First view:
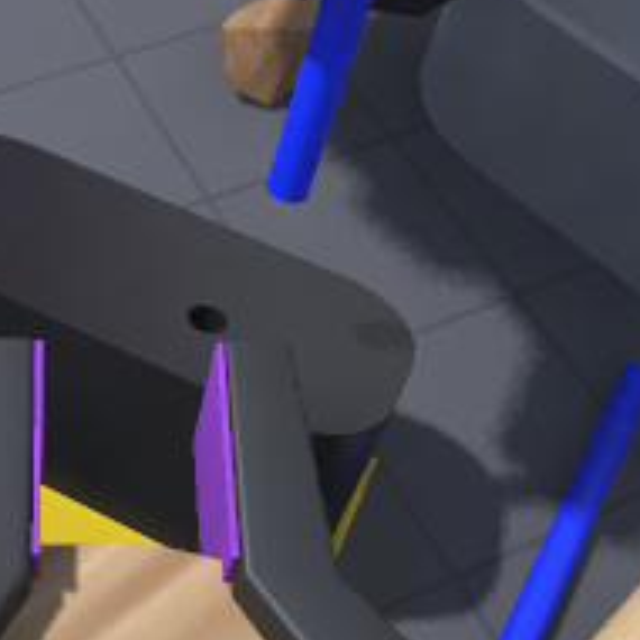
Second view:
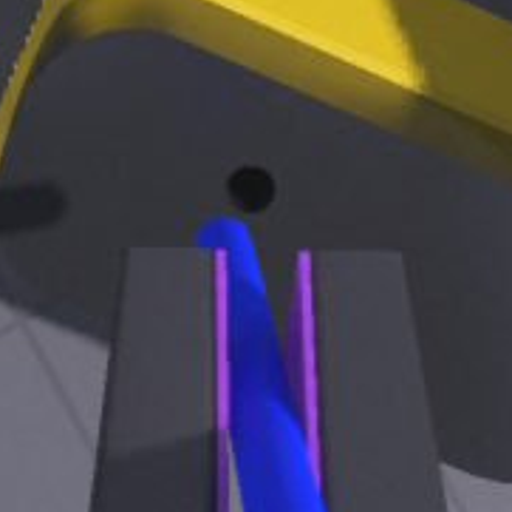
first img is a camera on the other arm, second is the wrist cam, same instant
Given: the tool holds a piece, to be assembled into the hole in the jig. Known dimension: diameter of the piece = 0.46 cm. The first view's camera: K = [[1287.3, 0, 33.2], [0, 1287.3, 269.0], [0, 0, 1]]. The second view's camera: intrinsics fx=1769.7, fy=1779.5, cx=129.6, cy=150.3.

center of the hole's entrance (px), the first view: (207, 319)
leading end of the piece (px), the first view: (287, 189)
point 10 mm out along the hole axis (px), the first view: (228, 255)
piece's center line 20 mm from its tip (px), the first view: (337, 27)
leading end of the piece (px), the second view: (223, 242)
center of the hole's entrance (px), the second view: (250, 189)
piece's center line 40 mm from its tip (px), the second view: (266, 436)
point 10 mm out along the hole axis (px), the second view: (256, 221)
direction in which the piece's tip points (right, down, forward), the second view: [-0.02, -0.26, 0.97]
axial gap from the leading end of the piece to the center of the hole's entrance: 21.5 mm
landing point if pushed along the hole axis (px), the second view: (214, 172)
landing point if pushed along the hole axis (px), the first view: (237, 333)

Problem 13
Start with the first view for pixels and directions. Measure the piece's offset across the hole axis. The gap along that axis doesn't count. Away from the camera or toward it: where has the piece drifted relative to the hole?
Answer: Toward it

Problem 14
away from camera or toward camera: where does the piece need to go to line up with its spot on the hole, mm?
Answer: away from camera, 0.8 mm

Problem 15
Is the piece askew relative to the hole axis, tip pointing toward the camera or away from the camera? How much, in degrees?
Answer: away, 1°
